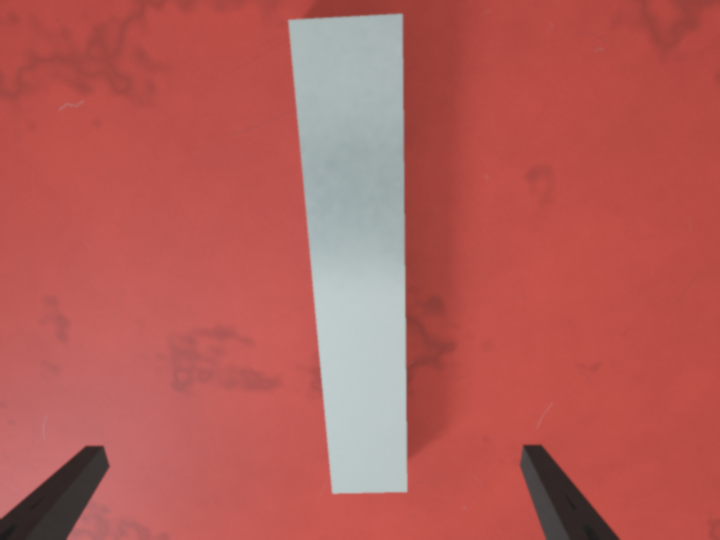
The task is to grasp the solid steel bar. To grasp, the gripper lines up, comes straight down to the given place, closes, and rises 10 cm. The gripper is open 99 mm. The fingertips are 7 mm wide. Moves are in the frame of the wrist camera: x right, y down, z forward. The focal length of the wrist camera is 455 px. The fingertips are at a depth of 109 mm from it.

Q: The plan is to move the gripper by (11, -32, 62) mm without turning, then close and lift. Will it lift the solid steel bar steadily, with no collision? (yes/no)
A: yes

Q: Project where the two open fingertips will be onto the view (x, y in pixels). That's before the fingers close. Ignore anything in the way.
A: (226, 304) and (491, 302)

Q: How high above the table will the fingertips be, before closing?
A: 13 mm
